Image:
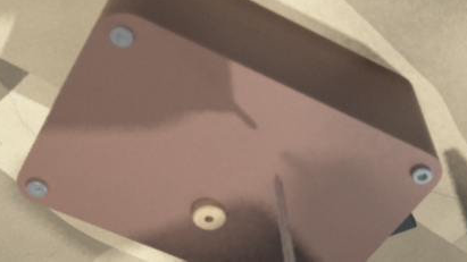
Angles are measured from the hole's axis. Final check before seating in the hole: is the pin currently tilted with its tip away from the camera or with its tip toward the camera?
It is tilted with its tip 5° away from the camera.
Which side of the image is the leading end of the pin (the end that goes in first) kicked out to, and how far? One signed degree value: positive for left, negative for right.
5°
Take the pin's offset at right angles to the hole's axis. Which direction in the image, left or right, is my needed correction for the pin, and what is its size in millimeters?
Left, 14.6 mm
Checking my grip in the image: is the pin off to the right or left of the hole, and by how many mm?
Right, 14.6 mm
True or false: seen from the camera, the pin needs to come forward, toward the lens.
False
